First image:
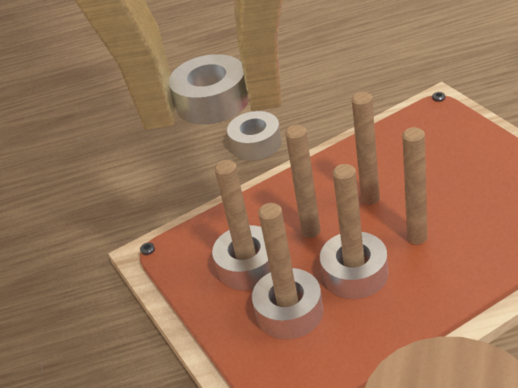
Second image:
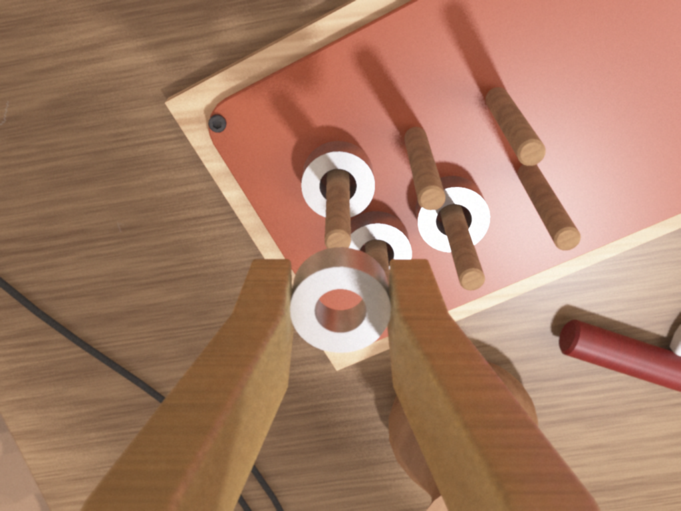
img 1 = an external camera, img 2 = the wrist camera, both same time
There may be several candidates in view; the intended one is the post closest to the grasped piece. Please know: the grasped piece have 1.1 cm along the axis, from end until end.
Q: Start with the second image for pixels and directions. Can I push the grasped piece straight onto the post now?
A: Yes. It's lined up and straight, so slide it straight on.
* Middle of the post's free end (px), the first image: (224, 165)
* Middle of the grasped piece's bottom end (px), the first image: (212, 102)
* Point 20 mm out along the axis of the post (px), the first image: (214, 119)
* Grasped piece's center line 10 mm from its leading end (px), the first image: (206, 76)
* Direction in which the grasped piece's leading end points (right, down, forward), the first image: [0.15, 0.75, 0.65]
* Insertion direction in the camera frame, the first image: [0.15, 0.74, 0.65]
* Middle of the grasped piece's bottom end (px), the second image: (340, 288)
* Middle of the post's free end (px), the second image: (337, 242)
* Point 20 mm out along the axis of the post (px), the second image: (337, 277)
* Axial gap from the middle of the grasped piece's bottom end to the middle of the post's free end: 26 mm
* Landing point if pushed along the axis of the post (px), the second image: (340, 241)
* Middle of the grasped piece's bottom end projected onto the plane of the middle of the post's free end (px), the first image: (227, 164)
